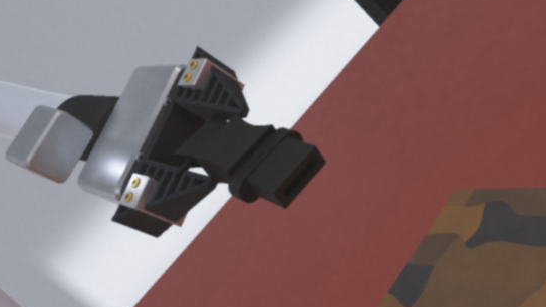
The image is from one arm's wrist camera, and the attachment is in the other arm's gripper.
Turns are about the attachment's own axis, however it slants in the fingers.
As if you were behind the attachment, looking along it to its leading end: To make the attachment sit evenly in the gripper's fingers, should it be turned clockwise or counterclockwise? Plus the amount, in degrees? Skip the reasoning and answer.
Clockwise, 20 deg

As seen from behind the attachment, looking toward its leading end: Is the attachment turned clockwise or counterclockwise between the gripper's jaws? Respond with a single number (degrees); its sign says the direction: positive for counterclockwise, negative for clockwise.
20

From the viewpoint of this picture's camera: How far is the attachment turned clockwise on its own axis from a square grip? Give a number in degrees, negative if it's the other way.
20
